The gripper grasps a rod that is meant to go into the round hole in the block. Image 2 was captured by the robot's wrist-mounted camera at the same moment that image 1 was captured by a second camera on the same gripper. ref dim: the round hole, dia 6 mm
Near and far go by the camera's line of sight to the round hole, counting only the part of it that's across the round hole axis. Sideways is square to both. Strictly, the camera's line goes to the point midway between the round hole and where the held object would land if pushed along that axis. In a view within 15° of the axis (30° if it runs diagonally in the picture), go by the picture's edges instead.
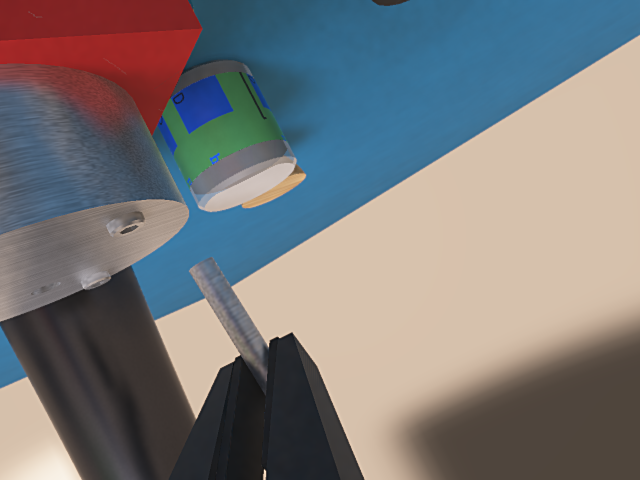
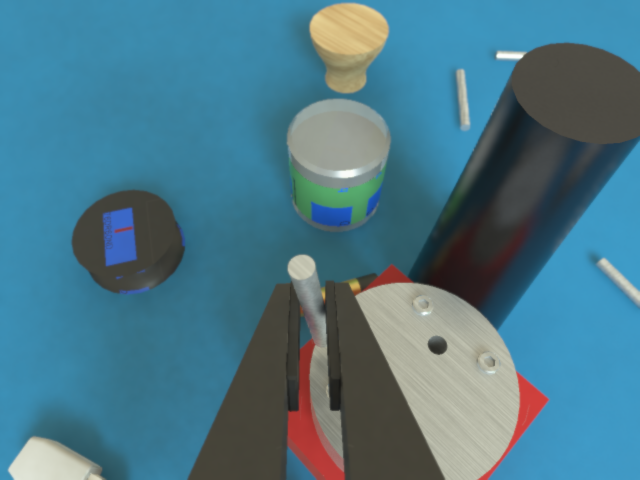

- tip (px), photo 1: (201, 264)
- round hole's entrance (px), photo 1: (46, 288)
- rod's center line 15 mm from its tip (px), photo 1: (240, 327)
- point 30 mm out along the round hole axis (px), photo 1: (104, 414)
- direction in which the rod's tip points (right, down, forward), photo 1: [-0.55, -0.83, 0.11]
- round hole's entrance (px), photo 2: (437, 345)
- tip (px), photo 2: (322, 338)
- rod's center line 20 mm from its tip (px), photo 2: (315, 312)
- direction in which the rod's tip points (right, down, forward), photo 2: [0.10, 0.48, 0.87]
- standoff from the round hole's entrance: 12 mm
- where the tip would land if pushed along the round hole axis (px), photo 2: (322, 351)
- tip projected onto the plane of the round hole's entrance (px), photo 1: (175, 212)
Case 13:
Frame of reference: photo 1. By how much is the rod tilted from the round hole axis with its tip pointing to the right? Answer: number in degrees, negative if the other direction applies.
-5
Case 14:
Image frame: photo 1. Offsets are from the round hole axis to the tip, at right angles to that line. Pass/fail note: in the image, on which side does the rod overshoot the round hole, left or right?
Right
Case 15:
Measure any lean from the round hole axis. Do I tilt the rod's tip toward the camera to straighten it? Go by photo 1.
Yes.
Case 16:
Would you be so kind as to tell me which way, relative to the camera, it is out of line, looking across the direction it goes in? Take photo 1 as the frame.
Toward the camera
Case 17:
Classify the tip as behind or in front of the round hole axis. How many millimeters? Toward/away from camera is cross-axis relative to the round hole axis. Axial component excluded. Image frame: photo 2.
15 mm in front
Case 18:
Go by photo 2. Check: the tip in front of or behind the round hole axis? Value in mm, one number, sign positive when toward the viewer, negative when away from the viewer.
15
